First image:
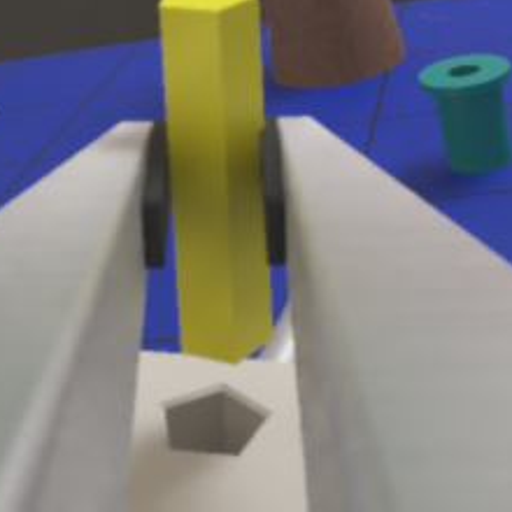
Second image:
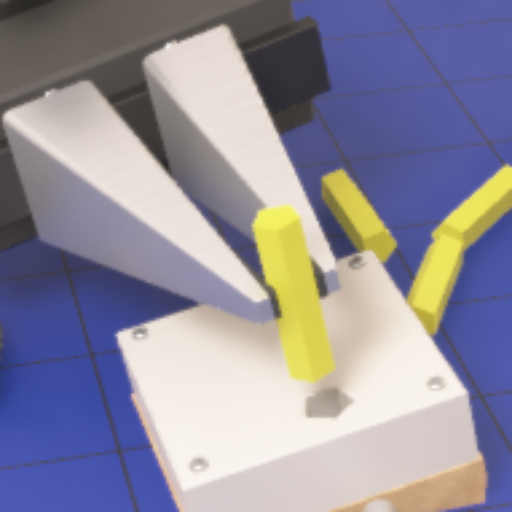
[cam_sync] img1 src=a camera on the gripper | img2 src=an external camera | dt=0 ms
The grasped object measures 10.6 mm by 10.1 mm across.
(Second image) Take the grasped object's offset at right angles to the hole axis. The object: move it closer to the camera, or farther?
Farther
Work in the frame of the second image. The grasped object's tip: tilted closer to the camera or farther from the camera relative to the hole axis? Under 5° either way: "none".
none
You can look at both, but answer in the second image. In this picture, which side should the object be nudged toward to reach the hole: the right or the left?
It should be nudged toward the right.
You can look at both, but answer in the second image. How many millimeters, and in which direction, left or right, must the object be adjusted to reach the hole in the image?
1.6 mm, right
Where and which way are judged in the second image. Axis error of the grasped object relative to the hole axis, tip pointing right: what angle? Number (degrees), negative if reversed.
0
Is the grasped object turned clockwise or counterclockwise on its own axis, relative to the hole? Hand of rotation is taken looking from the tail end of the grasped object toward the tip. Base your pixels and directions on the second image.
clockwise
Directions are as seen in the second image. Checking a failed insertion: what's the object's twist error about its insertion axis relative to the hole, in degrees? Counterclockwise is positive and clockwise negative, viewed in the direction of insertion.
-12°
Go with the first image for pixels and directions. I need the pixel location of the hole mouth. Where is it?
(212, 419)
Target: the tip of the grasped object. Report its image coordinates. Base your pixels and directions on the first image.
(223, 337)
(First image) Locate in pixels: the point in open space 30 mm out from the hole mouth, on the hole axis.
(198, 181)
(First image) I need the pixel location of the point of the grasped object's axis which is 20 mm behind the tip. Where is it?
(215, 176)
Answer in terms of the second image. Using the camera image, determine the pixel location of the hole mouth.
(327, 402)
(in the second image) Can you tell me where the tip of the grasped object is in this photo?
(312, 369)
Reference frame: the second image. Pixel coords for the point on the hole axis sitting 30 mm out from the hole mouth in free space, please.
(302, 295)
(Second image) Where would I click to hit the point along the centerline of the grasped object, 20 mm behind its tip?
(294, 296)
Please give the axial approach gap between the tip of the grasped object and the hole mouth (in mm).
10.5
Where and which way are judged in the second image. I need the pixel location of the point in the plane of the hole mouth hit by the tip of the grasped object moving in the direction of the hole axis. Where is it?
(320, 405)
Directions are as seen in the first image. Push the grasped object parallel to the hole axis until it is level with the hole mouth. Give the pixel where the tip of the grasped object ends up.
(227, 417)
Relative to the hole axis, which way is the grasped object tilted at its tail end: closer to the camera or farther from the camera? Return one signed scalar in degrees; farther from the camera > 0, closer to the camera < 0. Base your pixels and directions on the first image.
-1
